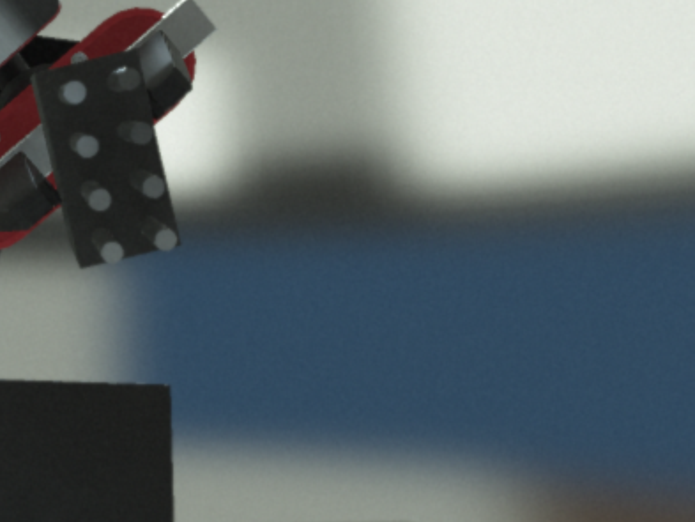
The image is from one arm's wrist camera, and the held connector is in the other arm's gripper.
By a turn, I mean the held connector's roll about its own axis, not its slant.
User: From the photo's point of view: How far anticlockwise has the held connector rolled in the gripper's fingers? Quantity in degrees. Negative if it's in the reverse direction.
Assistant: -27
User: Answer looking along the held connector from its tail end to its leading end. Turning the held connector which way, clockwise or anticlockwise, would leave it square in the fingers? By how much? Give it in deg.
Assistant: clockwise, 27°
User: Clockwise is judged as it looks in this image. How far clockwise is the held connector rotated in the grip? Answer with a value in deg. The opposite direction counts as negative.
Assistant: 27
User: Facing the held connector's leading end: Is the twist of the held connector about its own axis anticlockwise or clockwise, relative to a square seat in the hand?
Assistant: clockwise
